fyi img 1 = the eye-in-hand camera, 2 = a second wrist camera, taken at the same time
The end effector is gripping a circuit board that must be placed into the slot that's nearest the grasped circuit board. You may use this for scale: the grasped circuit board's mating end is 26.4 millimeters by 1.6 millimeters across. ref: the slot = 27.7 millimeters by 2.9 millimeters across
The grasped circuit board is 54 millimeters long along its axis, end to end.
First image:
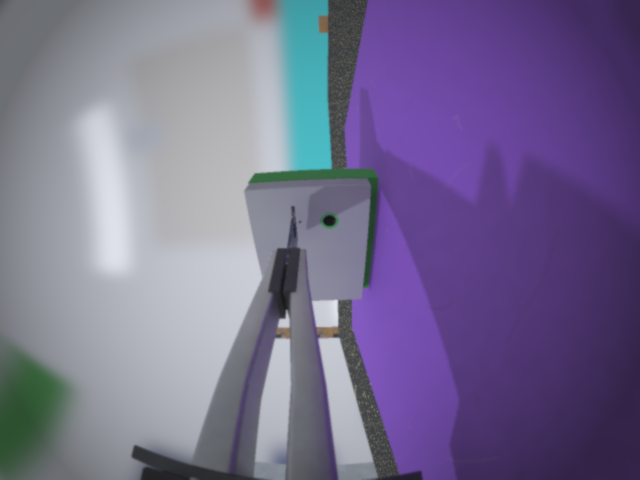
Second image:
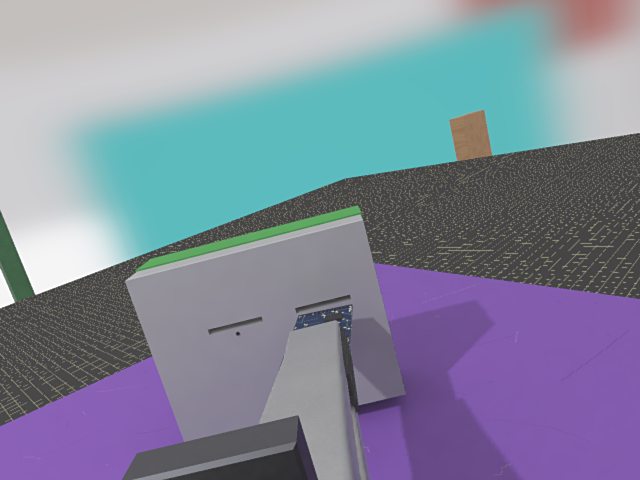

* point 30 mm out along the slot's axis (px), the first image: (290, 244)
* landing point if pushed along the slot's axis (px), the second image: (325, 306)
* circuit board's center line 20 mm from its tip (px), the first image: (293, 242)
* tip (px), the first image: (295, 225)
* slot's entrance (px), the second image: (323, 304)
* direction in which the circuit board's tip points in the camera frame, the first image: [-0.01, -0.64, 0.77]
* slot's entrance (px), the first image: (294, 222)
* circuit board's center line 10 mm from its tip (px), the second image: (323, 319)
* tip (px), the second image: (325, 311)
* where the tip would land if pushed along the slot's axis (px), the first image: (295, 221)
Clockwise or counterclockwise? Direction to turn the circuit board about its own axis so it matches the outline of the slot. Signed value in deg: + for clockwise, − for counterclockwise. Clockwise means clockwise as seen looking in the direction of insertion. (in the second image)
0.1
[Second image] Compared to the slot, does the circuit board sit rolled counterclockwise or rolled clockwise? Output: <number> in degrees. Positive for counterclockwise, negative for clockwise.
0.1
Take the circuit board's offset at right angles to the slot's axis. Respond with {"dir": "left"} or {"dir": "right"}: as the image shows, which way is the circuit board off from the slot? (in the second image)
{"dir": "right"}
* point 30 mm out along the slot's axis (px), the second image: (323, 329)
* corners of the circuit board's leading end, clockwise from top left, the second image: (298, 315), (352, 303), (353, 306), (299, 318)
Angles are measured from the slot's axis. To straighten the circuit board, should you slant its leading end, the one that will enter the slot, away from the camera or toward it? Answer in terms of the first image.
away
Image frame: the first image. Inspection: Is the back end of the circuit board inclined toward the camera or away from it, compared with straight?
The back end is inclined 5.7° away from the camera.
